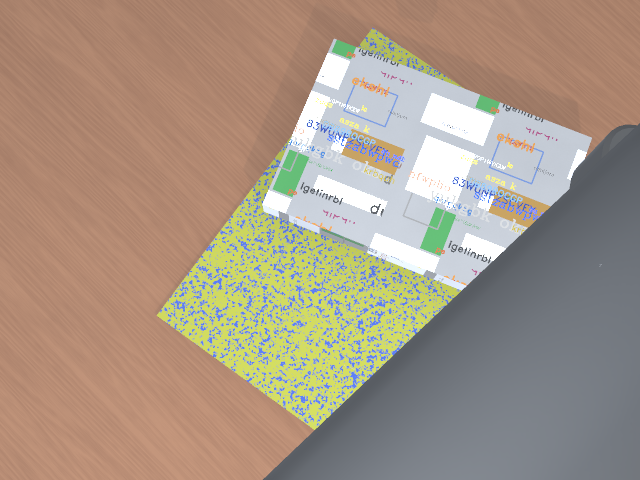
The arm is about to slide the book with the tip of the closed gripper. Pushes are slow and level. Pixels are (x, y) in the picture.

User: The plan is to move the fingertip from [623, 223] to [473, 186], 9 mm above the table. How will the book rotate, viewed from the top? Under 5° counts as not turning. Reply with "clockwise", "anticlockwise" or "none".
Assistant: none
